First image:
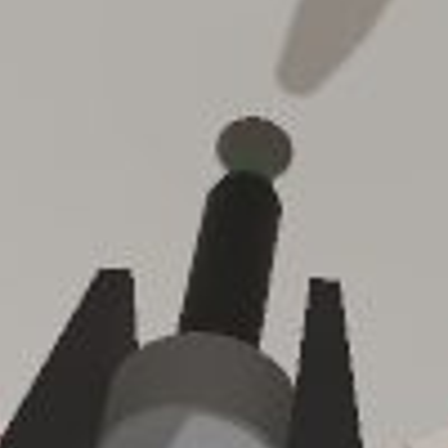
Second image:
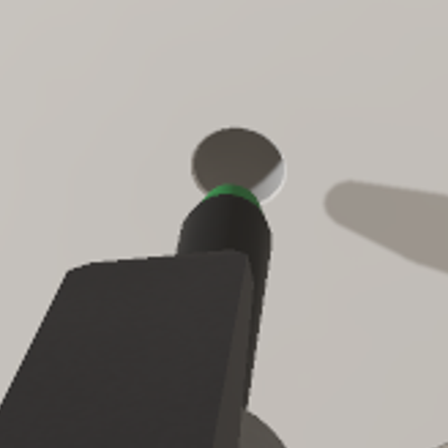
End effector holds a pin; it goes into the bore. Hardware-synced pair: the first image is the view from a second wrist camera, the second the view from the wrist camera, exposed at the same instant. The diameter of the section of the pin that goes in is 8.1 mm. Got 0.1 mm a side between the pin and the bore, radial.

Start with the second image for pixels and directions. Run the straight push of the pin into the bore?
Yes. It's lined up and straight, so push it straight in.
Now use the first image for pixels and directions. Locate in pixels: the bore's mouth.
(254, 150)
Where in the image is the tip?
(248, 183)
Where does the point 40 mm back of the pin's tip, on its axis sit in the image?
(201, 425)
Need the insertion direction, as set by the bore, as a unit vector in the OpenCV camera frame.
[0.02, -0.60, 0.80]
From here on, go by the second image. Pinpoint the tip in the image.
(231, 208)
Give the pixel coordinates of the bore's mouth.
(238, 168)
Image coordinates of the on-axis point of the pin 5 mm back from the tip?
(226, 239)
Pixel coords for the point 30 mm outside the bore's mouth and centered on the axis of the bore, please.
(202, 366)
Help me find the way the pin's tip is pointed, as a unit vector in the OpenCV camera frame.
[0.02, -0.60, 0.80]
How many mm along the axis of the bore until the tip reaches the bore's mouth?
6.7 mm
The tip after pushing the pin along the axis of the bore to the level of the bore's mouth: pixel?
(239, 168)
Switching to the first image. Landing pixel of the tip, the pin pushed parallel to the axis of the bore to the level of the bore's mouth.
(254, 150)
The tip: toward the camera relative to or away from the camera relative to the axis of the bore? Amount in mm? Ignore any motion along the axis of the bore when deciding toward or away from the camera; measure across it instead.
0.0 mm
